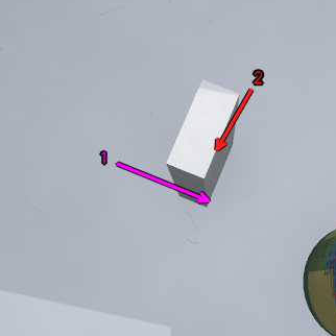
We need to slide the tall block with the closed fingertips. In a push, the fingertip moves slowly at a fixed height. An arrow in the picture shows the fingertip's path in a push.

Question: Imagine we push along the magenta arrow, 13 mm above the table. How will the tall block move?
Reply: It slides, and turns counterclockwise by about 45° (seen from above).
